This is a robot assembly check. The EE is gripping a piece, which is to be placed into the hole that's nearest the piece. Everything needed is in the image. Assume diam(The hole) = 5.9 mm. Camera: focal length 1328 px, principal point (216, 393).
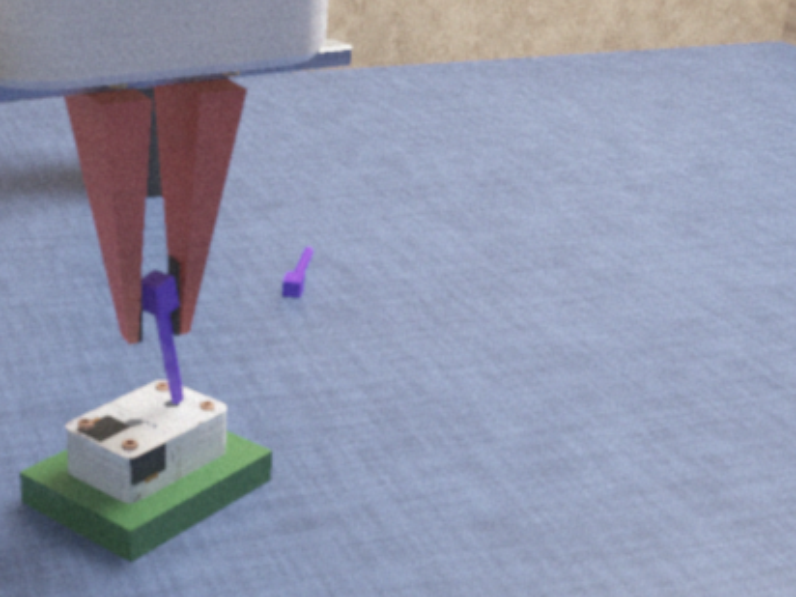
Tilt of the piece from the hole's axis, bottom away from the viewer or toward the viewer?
away
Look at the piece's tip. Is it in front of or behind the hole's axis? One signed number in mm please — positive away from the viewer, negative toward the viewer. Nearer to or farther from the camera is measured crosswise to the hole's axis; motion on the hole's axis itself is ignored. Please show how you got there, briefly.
Bottom at (178, 402), hole at (171, 403)
Gap along the axis ≈ 0.3 mm
Pushed straight in, it lands at (178, 403)
Its miss has a component of 0.7 px away from the viewer
Scale that way ≈ 1.41 px/mm
Offset = 0.7 / 1.41 = 0.5 mm
Answer: 0.5
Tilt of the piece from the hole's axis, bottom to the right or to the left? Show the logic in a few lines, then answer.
Bottom at (178, 402)
50 mm back along its center line: (155, 279)
If it were straight, that would be at (177, 261)
The difference has a component of 22.4 px to the left
At about 3.22 px/mm, that's 22.4 / 3.22 = 7.0 mm
Its rear end leans asin(7.0 / 50) = 8° that way, so its bottom points to the right
Answer: right
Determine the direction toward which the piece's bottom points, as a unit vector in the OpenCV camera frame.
[0.12, 0.76, 0.63]
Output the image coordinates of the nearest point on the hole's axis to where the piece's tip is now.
(171, 403)
